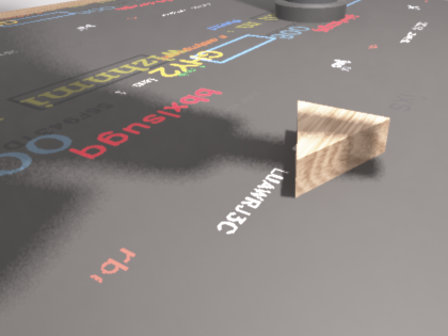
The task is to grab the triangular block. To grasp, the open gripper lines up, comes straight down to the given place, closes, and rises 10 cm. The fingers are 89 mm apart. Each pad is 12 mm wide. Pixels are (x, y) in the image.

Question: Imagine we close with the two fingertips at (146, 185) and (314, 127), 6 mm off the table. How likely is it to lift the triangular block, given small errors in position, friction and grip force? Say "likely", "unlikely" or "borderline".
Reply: unlikely
